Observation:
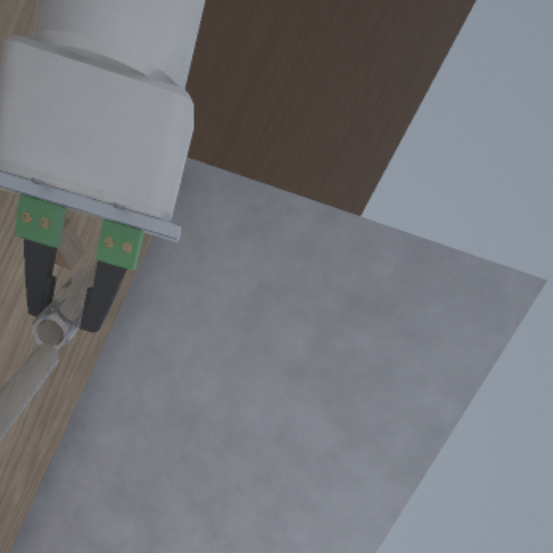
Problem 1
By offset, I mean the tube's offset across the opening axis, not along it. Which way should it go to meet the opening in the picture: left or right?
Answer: Left

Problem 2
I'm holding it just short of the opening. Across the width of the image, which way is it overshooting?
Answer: To the right.

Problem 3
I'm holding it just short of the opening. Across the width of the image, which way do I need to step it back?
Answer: To the left.
